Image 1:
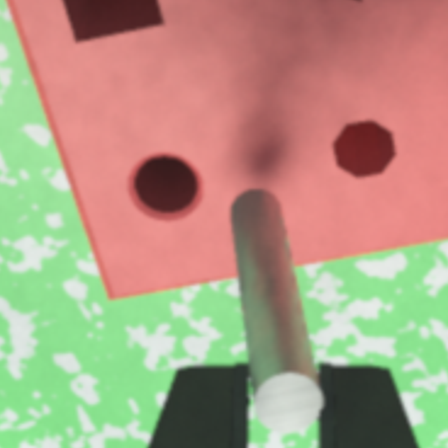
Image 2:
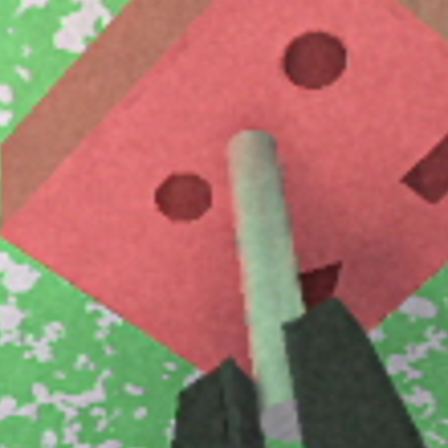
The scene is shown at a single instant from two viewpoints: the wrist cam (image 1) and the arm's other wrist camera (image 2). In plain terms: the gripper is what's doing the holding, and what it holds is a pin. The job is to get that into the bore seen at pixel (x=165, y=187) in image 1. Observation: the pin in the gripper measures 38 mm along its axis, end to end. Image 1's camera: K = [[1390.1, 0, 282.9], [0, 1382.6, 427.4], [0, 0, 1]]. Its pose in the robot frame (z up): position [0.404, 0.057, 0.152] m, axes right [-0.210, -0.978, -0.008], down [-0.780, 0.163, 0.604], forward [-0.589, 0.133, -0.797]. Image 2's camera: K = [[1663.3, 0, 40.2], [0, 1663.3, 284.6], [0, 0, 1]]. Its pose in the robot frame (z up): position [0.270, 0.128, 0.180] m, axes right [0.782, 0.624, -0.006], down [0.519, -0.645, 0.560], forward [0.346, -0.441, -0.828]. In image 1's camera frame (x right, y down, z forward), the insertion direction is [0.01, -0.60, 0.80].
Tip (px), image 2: [251, 150]
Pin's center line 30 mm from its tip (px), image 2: [280, 352]
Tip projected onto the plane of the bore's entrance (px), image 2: [245, 119]
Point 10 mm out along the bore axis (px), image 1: [157, 234]
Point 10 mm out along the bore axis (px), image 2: [328, 109]

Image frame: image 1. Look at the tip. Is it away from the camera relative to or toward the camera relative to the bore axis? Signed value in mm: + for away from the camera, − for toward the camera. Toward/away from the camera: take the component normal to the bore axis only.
-2

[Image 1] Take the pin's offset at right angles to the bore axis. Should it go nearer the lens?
No
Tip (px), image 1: [255, 213]
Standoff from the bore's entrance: 7 mm

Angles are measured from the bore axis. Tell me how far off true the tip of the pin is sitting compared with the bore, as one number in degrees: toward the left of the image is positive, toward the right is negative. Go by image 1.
4°

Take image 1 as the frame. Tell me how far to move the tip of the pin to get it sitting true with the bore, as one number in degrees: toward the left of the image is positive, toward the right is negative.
-4°

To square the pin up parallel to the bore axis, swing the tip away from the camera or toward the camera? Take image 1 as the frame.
Toward
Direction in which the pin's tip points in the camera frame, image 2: [0.01, -0.67, 0.74]
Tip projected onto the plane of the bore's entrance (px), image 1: [257, 182]
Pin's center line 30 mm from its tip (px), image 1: [279, 352]
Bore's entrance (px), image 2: [315, 64]
